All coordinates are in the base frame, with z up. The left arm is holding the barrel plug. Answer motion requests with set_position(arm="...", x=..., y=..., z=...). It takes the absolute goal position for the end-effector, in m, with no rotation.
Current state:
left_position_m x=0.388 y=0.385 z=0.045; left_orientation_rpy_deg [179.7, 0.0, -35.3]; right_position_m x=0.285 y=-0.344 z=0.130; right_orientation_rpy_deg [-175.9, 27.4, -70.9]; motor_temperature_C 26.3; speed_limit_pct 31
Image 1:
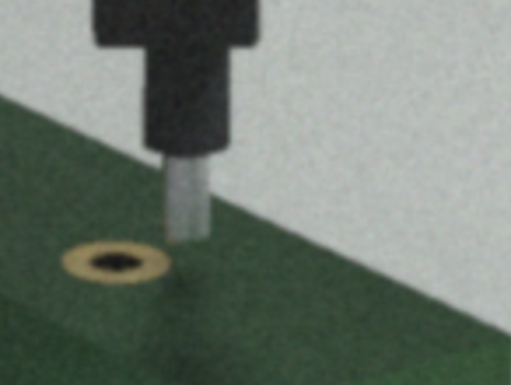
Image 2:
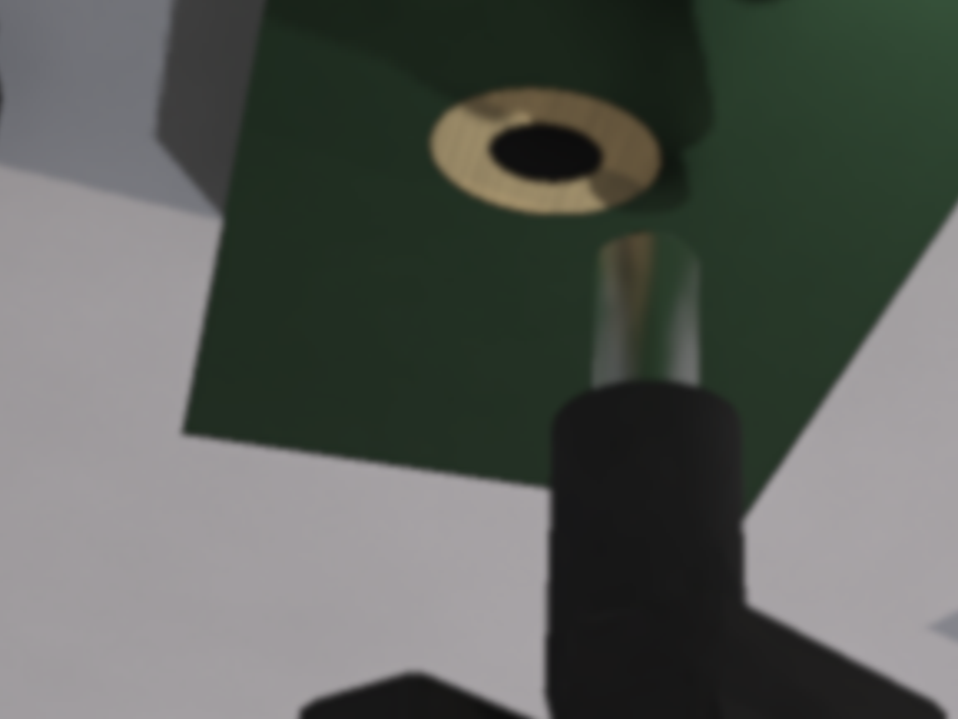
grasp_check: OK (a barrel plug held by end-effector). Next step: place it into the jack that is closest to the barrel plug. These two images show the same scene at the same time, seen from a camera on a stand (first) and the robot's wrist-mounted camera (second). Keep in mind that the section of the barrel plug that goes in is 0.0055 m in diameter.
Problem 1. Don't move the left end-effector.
set_position(arm="left", x=0.388, y=0.385, z=0.045)
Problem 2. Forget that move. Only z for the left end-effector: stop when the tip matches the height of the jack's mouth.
set_position(arm="left", x=0.388, y=0.385, z=0.043)
